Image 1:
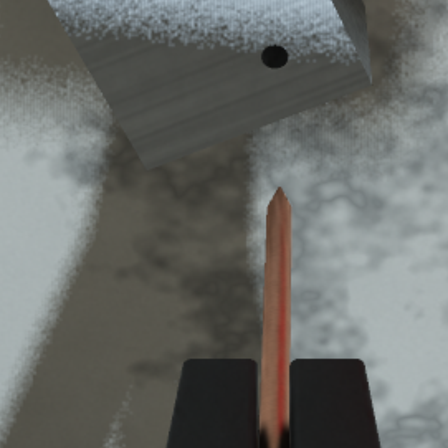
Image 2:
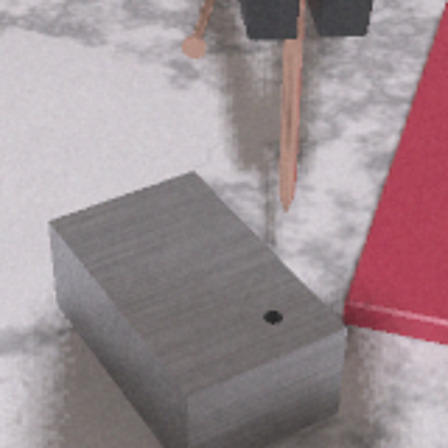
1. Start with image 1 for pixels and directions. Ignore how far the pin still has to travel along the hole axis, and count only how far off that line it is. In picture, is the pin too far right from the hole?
Yes
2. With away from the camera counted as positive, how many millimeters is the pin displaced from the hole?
2.2 mm
